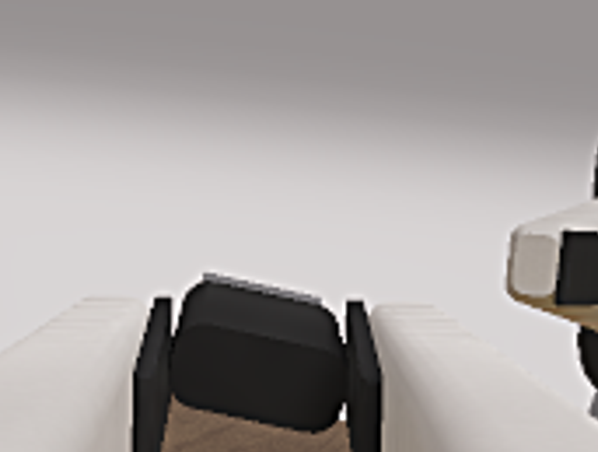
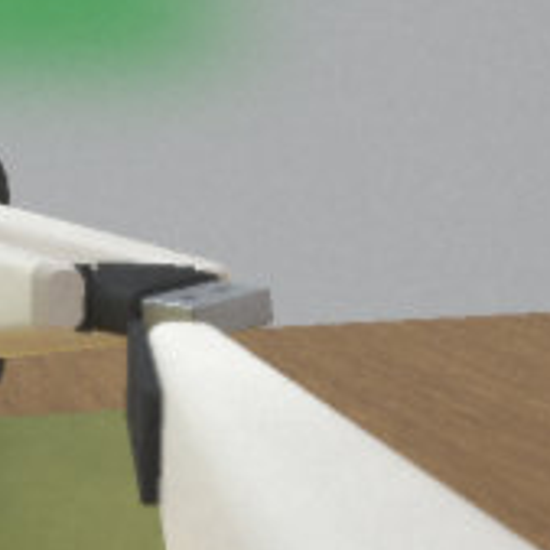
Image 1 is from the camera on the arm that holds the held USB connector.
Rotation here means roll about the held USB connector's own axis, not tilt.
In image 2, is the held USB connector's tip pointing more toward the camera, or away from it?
Toward
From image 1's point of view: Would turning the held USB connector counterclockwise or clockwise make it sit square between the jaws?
Counterclockwise
